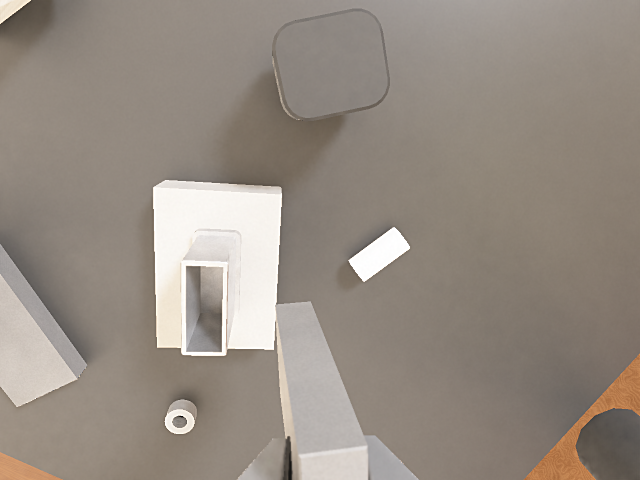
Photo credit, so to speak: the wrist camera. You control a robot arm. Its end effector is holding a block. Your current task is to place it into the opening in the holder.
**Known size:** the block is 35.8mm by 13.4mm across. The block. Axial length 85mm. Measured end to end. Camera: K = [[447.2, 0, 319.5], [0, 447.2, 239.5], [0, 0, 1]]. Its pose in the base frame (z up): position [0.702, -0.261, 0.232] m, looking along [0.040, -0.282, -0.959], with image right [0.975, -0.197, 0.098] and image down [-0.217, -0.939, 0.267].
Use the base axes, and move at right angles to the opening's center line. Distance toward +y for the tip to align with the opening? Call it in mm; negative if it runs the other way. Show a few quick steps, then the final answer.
Move to the right ≈ -36.2 mm, along [0.94, -0.34, 0.00]
Move away from the viewer ≈ -5.8 mm, along [-0.34, -0.94, 0.00]
y: -36.2 × -0.34 + -5.8 × -0.94 = 17.8 mm
=> 17.8
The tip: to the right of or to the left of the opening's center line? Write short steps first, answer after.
Tip at [295, 347], opening at [204, 310]
Gap along the axis ≈ 12.5 mm
Pushed straight in, it lands at [293, 331]
Its miss has a component of 91.4 px to the right
Scale that way ≈ 2.52 px/mm
Offset = 91.4 / 2.52 = 36.3 mm
=> right
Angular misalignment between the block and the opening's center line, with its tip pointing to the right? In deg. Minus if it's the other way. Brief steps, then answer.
Tip at [295, 347]
50 mm back along its center line: [312, 426]
If it were straight, that would be at [303, 438]
The difference has a component of 7.5 px to the right
At about 3.63 px/mm, that's 7.5 / 3.63 = 2.1 mm
Its rear end leans asin(2.1 / 50) = 2° that way, so its tip points to the left
=> -2
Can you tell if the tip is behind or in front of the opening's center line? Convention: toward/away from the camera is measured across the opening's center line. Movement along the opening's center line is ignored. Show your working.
Tip at [295, 347], opening at [204, 310]
Gap along the axis ≈ 12.5 mm
Pushed straight in, it lands at [293, 331]
Its miss has a component of 13.4 px away from the viewer
Scale that way ≈ 2.29 px/mm
Offset = 13.4 / 2.29 = 5.9 mm
=> behind
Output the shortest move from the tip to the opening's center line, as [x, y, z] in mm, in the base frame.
[-32.1, 17.8, 0.0]
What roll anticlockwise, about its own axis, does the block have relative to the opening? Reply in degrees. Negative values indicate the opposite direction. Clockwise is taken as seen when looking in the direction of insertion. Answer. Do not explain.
6
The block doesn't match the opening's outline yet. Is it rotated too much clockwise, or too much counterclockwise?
It's rotated too much counterclockwise.
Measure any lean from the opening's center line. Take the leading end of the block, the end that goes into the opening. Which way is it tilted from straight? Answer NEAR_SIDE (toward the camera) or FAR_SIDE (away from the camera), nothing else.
FAR_SIDE
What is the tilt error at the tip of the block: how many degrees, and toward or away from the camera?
4° away from the camera
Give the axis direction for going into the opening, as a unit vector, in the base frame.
[0.00, 0.00, -1.00]
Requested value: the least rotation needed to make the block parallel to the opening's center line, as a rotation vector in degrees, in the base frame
[3, -4, 0]
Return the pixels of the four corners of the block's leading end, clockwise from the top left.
[276, 305], [309, 302], [313, 387], [281, 390]
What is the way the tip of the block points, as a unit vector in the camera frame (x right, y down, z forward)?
[-0.15, -0.20, 0.97]
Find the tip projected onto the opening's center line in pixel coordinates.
[199, 324]
